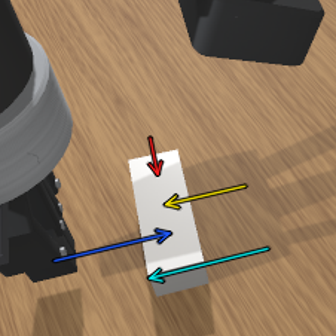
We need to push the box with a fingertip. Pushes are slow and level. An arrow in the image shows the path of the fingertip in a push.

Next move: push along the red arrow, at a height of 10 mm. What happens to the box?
It slides along with almost no turn.

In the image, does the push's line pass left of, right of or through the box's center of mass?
Through it

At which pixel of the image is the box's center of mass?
(167, 219)

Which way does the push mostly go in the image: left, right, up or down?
down

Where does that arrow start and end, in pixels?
From (150, 137) to (157, 174)
